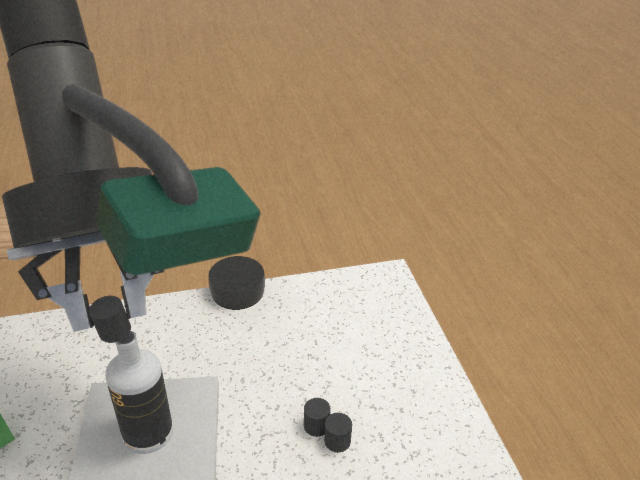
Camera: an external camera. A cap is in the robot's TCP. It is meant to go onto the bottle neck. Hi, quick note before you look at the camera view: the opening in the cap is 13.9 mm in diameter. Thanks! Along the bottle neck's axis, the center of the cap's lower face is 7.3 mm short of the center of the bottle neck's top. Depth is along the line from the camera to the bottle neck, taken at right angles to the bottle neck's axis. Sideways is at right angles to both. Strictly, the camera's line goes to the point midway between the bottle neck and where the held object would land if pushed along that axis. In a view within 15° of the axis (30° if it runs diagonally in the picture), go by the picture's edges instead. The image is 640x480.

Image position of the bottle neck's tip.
(125, 337)
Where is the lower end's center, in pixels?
(115, 330)
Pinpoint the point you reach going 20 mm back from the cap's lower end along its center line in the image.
(105, 307)
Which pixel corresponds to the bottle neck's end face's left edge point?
(114, 340)
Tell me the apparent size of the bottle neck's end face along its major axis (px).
22 px
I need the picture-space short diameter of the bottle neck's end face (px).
15 px
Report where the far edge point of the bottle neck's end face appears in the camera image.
(123, 330)
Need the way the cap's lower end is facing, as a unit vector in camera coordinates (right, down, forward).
[0.08, 0.76, 0.65]
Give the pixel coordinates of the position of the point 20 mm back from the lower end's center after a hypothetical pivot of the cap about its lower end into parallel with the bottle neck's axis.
(109, 306)
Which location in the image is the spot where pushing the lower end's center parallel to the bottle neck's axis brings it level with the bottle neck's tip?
(117, 339)
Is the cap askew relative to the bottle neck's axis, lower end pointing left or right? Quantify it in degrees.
right, 5.9°
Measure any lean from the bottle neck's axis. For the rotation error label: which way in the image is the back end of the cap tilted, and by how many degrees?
Left, 5.9°
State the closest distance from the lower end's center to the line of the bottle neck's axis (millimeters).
4.7 mm
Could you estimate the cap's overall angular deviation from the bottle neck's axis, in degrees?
6.0°
